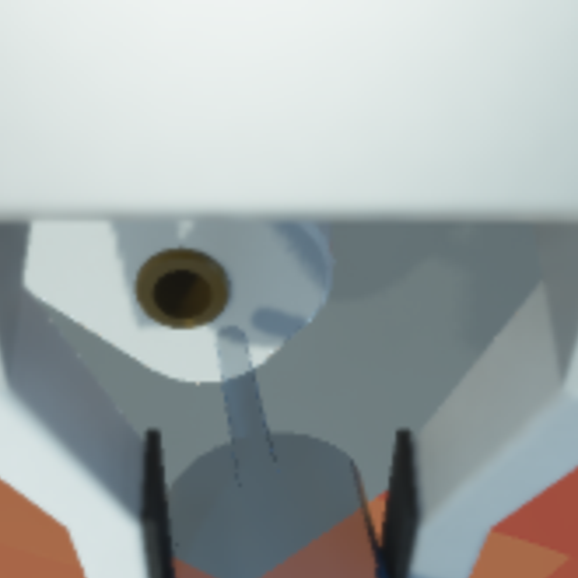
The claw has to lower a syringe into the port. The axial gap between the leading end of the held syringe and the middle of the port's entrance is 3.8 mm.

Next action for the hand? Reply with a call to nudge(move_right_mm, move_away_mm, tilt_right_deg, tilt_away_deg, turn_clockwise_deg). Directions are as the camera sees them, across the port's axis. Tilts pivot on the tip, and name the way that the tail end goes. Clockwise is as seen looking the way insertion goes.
nudge(-5.0, -2.4, -7, 0, 0)
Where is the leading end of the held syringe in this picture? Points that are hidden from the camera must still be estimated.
(230, 338)
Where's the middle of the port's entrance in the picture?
(182, 295)
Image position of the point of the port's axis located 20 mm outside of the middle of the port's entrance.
(182, 437)
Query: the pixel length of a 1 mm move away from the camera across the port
7.9
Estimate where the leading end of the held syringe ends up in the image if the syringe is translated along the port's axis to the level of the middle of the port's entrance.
(229, 313)
